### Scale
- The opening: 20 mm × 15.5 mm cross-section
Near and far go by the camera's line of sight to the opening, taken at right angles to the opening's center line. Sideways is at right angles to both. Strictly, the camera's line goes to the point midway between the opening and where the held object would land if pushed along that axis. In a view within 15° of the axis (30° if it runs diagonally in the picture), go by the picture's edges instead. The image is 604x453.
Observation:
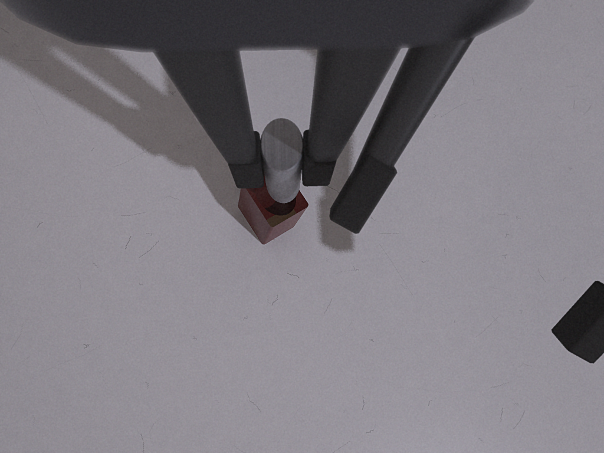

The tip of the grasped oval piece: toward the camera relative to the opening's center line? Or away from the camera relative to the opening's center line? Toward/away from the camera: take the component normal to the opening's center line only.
away
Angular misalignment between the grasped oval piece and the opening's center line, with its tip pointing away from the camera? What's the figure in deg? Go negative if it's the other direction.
6
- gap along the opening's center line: 11.6 mm
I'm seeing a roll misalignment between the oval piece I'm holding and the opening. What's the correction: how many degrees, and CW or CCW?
31° CCW
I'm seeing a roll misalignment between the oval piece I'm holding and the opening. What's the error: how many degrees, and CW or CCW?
31° CW
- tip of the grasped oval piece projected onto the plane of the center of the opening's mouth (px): x=278, y=191
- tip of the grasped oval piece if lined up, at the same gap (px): x=279, y=182
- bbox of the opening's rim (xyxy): [254, 171, 295, 215]
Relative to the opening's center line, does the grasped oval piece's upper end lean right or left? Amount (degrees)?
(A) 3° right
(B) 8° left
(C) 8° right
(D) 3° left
B
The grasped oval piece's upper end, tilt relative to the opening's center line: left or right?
left
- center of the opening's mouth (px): x=275, y=193
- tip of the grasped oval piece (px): x=283, y=181
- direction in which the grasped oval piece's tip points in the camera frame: [-0.03, 0.22, 0.97]
